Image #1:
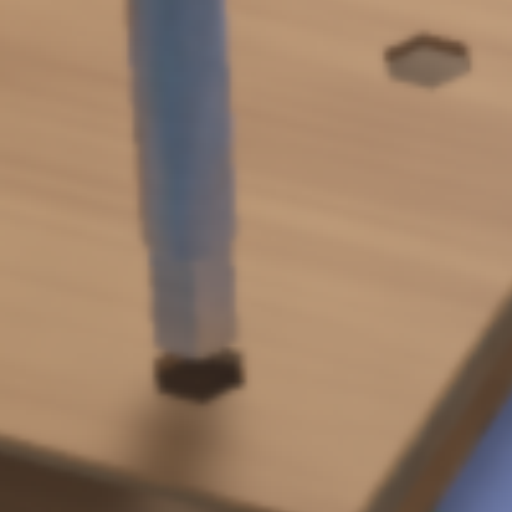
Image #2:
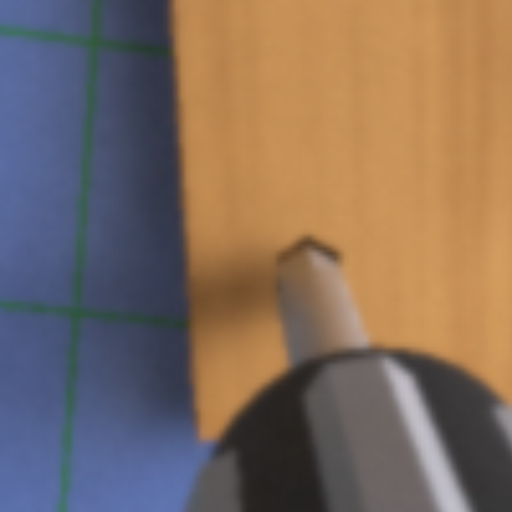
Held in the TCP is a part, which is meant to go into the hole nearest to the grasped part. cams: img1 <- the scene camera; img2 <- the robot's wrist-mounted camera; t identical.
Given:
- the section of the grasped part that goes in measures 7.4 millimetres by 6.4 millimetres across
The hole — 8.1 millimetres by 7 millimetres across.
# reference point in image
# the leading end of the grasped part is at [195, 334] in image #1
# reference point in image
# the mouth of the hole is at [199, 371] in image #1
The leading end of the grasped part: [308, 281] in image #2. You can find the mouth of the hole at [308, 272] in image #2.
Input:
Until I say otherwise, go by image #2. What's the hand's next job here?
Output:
It's lined up and straight, so push it straight in.
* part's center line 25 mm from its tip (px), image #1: [179, 70]
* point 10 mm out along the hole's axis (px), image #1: [192, 270]
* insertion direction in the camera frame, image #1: [0.03, 0.74, 0.67]
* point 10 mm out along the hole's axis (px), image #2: [314, 294]
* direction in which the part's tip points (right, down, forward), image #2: [-0.14, -0.37, 0.92]
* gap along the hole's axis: 4 mm
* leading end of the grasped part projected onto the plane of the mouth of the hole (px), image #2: [306, 272]
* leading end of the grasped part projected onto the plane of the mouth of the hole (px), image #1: [197, 374]
